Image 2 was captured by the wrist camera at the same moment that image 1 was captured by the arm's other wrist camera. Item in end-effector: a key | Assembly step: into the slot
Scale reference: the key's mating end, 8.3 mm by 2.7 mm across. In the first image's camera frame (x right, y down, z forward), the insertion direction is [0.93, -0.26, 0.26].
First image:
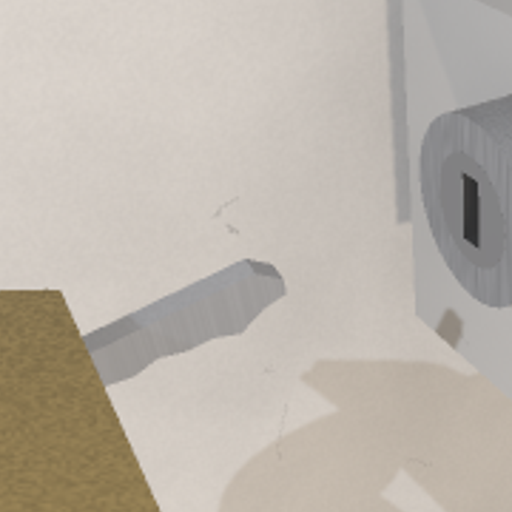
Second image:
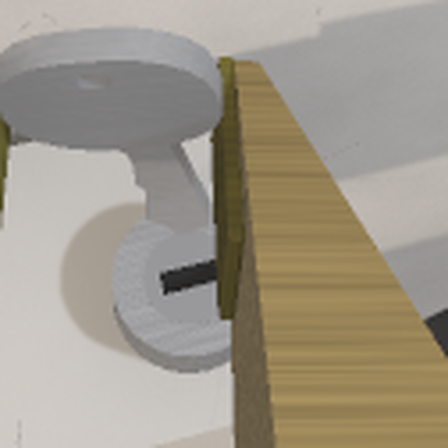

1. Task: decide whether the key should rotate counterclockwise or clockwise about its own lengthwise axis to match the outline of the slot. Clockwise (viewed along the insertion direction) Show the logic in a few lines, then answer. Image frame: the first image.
Across its leading end, its midline runs from x=274, y=271 to x=285, y=286
Matched to the slot, that would run from x=274, y=273 to x=284, y=284
So it's rolled about 14° clockwise
Answer: counterclockwise
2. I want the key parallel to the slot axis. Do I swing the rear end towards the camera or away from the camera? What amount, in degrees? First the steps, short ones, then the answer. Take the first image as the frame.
If it were straight, the key would be seen about 71° from end-on
It's seen about 78° from end-on
Its rear end leans 78 - 71 = 7° away from the camera, so its leading end points towards the camera
Answer: towards, 7 degrees
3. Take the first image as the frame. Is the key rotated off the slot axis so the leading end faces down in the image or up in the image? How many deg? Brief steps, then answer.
Leading end at x=279, y=279
20 mm back along its center line: x=120, y=355
If it were straight, that would be at x=113, y=329
The difference has a component of 27.7 px down in the image
At about 9.11 px/mm, that's 27.7 / 9.11 = 3.0 mm
Its rear end leans asin(3.0 / 20) = 9° that way, so its leading end points up in the image
Answer: up, 9 degrees
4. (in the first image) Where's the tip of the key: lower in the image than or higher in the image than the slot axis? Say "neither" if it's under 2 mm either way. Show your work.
Leading end at x=279, y=279, slot at x=471, y=210
Gap along the axis ≈ 25.1 mm
Pushed straight in, it lands at x=473, y=220
Its miss has a component of 9.6 px down in the image
Scale that way ≈ 8.55 px/mm
Offset = 9.6 / 8.55 = 1.1 mm
Answer: neither
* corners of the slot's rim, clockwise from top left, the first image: x=462, y=171, x=478, y=182, x=479, y=250, x=464, y=238
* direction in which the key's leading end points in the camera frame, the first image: [0.90, -0.42, 0.14]
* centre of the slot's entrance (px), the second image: x=190, y=276
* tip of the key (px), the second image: x=185, y=222
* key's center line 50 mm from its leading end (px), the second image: x=97, y=71
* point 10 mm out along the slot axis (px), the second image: x=191, y=255
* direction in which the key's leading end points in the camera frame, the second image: [0.15, 0.51, 0.85]
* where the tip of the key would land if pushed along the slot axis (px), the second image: x=183, y=280
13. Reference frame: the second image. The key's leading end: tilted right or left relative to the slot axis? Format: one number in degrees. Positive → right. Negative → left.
11
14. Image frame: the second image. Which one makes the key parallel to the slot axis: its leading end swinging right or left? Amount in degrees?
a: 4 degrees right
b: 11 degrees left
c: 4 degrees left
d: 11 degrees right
b
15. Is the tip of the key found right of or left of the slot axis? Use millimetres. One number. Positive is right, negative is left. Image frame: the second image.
-1.0
